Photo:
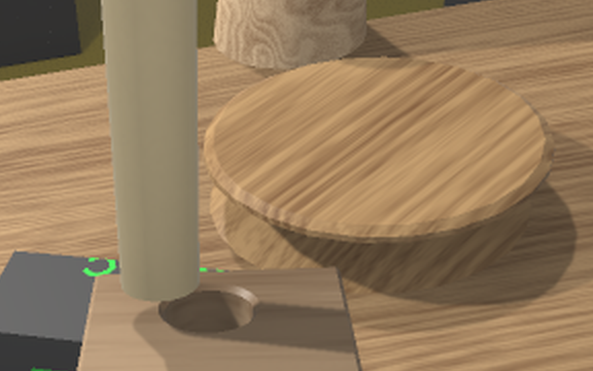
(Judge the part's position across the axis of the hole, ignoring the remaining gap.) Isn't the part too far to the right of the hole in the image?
No
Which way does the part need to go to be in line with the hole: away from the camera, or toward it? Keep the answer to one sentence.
It needs to go away from the camera.
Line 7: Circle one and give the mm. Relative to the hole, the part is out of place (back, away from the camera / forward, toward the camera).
Forward, toward the camera, 0.8 mm
